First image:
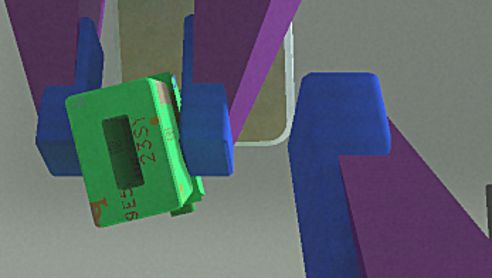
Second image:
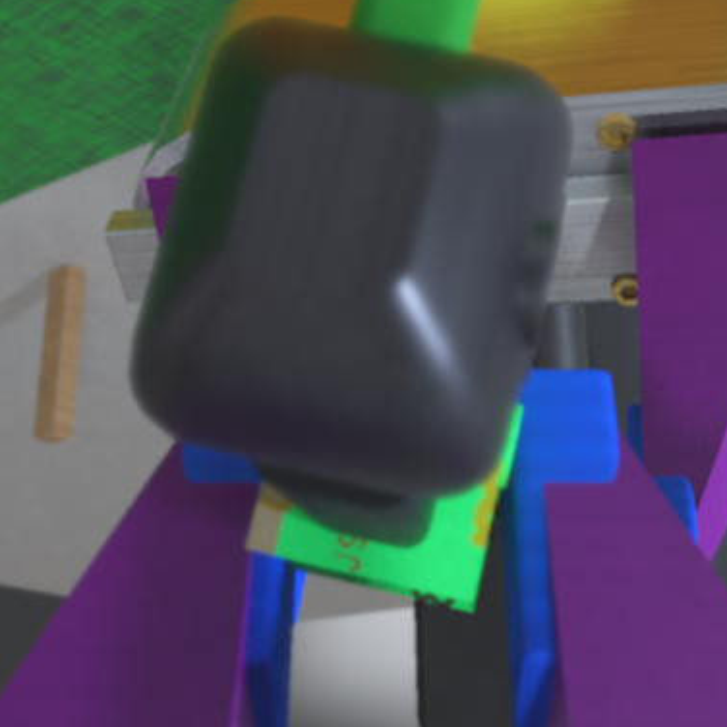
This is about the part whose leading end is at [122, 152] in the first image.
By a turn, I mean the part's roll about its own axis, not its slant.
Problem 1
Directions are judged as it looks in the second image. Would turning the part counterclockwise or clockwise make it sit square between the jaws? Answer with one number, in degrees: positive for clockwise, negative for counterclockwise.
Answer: -13
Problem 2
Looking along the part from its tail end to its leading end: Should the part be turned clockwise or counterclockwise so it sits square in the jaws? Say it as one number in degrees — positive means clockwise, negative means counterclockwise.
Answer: -13
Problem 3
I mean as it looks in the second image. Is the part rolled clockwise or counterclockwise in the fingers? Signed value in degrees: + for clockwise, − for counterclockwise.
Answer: 13
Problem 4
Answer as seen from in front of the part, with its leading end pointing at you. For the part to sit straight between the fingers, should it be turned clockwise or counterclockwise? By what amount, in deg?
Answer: clockwise, 13°
